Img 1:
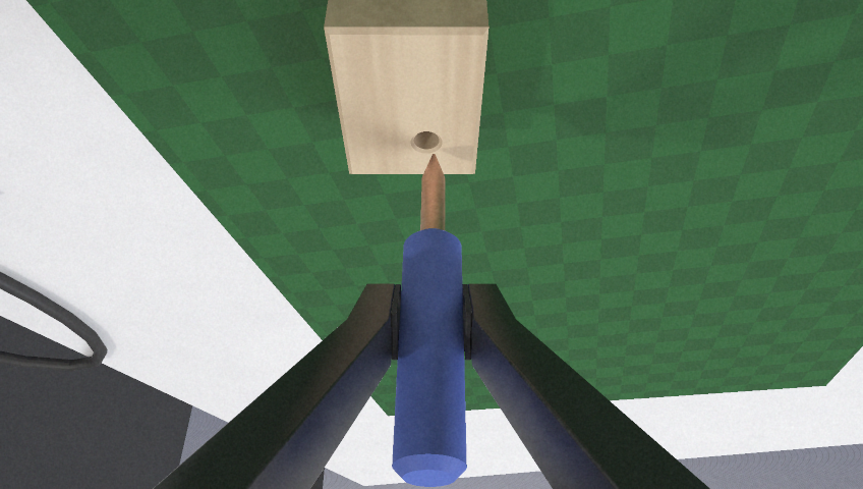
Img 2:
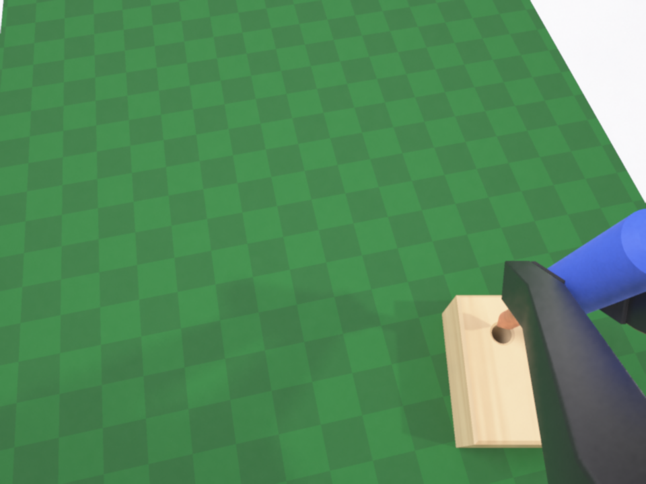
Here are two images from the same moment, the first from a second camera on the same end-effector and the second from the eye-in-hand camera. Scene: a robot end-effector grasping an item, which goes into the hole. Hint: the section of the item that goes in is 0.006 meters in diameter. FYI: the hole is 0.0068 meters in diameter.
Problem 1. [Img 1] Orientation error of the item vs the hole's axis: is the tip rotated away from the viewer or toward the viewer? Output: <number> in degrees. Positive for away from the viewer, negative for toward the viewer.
+5
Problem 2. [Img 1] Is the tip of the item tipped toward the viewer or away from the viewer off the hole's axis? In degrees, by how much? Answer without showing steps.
Away, 5°
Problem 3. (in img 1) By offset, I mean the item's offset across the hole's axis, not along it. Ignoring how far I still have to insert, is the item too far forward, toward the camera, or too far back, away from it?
It's too far back.
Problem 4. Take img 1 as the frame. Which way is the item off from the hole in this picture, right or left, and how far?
Right, 2.0 mm
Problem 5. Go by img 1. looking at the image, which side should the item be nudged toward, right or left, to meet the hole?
left
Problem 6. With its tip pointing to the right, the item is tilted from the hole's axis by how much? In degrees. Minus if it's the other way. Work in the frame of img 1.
+1
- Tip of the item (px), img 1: (433, 154)
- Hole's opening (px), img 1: (426, 142)
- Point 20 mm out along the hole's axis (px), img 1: (426, 202)
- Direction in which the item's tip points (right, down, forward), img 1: [0.01, -0.78, 0.63]
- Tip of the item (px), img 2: (498, 325)
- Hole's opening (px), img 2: (502, 333)
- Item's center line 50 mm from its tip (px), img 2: (570, 288)
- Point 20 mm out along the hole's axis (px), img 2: (524, 316)
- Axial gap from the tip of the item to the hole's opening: 2.4 mm
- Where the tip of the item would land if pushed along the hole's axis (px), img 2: (495, 327)
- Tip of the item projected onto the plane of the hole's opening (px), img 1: (433, 148)
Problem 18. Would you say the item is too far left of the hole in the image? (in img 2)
Yes
